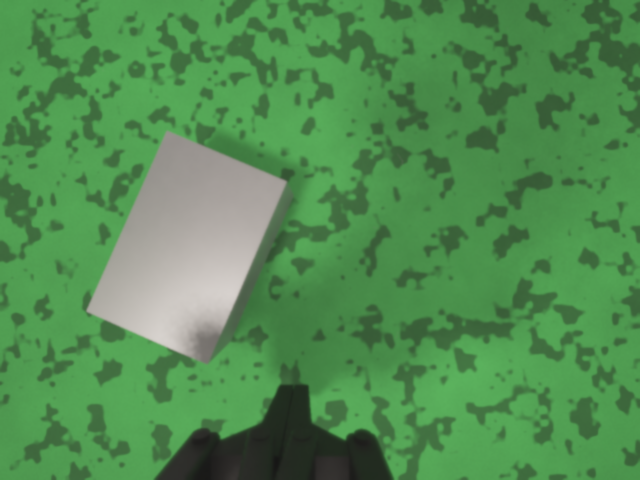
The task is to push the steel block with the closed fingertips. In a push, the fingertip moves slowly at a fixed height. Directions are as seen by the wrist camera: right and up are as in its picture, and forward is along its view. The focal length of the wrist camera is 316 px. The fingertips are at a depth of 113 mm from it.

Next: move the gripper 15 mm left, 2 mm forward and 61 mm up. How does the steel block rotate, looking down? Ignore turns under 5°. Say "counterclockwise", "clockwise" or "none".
counterclockwise

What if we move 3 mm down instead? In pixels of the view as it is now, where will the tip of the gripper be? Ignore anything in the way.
[293, 409]
